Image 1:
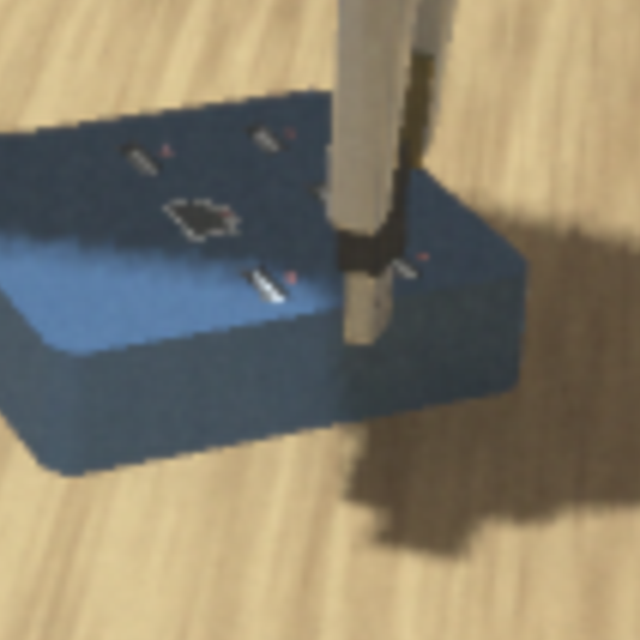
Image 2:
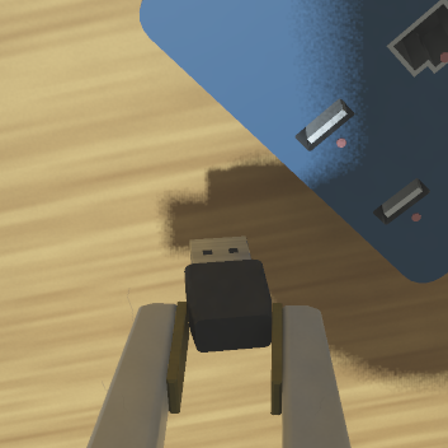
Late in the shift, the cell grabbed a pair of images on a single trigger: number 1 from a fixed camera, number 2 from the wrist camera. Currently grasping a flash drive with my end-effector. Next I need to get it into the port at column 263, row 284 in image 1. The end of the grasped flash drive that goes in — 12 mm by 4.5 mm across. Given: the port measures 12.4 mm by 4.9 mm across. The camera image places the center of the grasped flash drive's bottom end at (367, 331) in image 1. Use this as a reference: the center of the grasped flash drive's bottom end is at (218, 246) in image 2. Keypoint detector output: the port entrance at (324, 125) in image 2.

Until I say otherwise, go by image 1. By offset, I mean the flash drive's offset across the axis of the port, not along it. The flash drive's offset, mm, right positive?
18 mm

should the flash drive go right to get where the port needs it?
no

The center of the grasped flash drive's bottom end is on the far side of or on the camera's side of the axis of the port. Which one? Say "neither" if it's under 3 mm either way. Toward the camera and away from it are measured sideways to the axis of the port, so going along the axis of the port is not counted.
Camera's side

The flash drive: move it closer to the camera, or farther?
Farther

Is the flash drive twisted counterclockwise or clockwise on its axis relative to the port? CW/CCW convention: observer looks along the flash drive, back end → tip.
Clockwise

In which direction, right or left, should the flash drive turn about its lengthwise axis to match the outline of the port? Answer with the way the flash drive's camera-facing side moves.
Right

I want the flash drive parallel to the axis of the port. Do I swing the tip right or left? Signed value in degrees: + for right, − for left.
-2

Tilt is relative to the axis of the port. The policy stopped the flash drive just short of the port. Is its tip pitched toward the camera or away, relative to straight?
Its tip is pitched toward the camera.
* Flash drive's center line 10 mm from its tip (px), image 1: (370, 272)
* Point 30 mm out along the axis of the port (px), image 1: (275, 122)
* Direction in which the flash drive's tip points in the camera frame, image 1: [-0.05, 0.99, 0.13]
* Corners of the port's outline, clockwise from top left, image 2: (293, 136), (339, 97), (355, 113), (309, 152)
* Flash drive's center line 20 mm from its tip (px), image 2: (227, 300)
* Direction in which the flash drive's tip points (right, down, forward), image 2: [-0.15, -0.55, 0.82]
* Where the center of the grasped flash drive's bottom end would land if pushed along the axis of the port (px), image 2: (218, 227)
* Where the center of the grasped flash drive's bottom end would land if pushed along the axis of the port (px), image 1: (364, 371)

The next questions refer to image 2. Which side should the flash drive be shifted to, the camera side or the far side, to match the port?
The camera side, 23 mm.

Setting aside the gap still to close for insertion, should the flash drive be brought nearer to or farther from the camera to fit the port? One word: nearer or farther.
nearer
